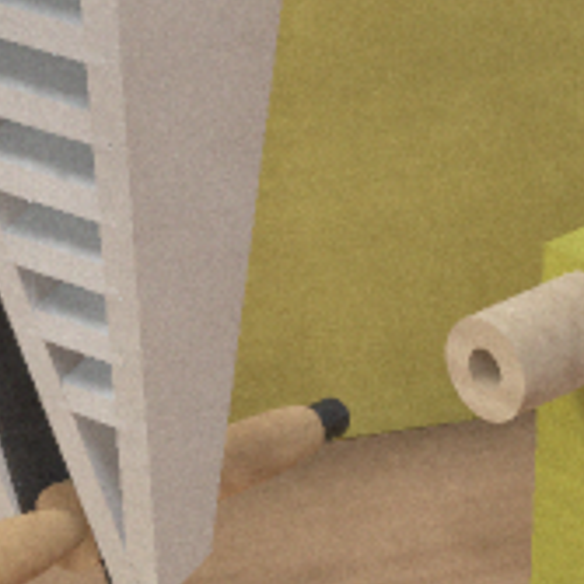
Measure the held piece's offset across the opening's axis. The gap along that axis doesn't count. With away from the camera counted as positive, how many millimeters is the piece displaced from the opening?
5.3 mm
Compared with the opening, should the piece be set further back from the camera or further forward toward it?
Further forward
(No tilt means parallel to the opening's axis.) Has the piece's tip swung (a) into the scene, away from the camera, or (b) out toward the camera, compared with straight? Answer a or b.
a
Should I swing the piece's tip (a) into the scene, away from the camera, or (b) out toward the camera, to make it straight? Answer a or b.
b
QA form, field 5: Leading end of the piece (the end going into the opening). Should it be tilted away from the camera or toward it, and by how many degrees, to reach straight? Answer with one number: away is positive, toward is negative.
-16°
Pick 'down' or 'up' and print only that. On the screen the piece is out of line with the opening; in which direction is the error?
up
